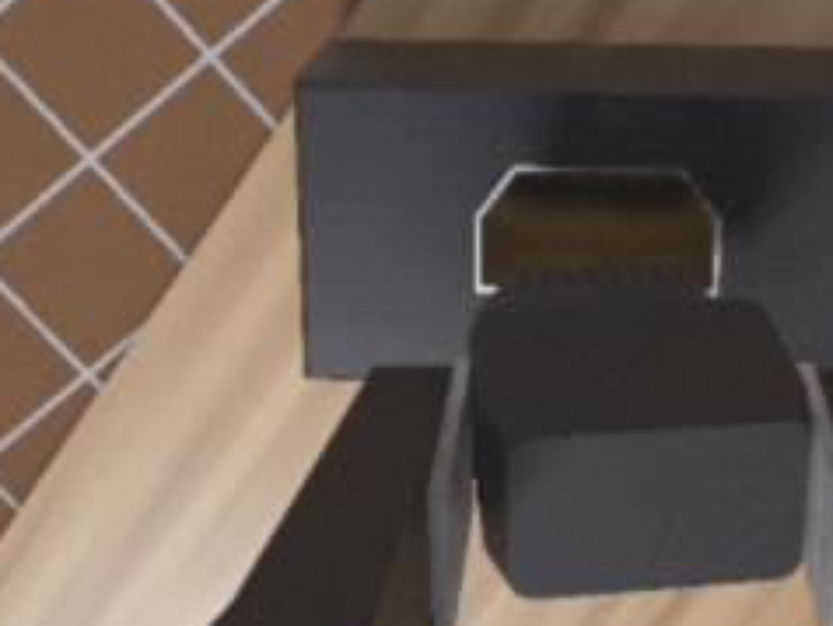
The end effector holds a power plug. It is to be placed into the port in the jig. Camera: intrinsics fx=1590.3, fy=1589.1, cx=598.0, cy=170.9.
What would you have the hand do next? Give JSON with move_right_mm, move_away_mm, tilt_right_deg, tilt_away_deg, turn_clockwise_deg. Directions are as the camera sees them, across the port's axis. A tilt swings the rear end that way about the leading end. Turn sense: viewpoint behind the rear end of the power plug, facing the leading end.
{"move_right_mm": 0.1, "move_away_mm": -4.8, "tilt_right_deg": -9, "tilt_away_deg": -6, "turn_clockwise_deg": 1}
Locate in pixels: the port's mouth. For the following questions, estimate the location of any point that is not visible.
[597, 231]
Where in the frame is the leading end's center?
[596, 321]
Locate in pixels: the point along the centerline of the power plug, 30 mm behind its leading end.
[654, 495]
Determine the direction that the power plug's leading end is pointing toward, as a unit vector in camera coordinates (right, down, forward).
[-0.15, -0.37, 0.92]
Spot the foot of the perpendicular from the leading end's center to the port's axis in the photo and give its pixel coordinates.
[597, 274]
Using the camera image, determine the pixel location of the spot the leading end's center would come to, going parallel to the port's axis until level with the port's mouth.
[596, 274]
